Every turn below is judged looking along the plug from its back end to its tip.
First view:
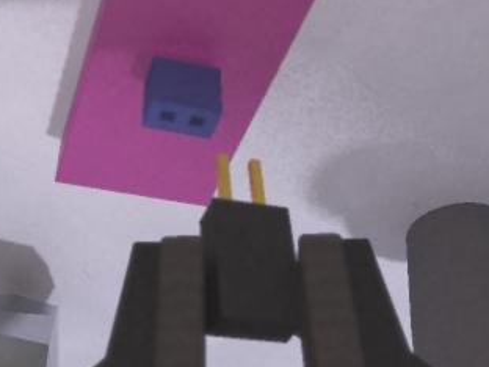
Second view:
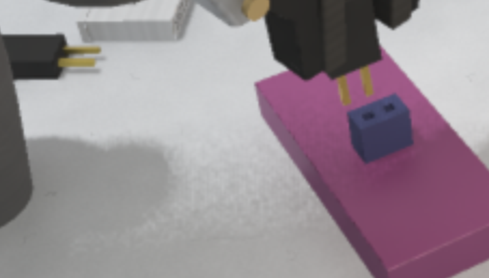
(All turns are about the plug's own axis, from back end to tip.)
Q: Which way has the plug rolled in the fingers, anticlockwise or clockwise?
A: Clockwise
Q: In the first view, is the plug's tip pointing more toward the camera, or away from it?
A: Away
